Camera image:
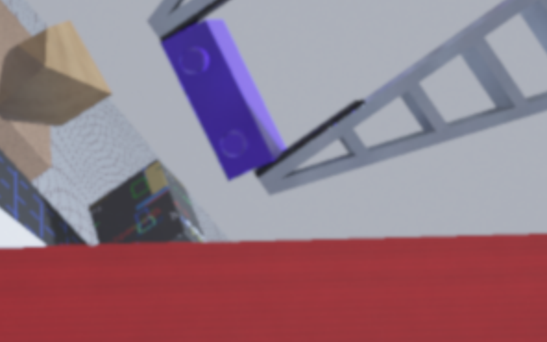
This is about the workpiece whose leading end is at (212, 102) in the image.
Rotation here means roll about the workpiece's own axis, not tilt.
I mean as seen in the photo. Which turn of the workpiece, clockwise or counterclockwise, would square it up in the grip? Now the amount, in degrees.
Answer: counterclockwise, 9°
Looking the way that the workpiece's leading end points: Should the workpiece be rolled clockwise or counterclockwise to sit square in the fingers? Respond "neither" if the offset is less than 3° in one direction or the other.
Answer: clockwise
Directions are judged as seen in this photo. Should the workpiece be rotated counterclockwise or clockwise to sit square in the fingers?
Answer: counterclockwise
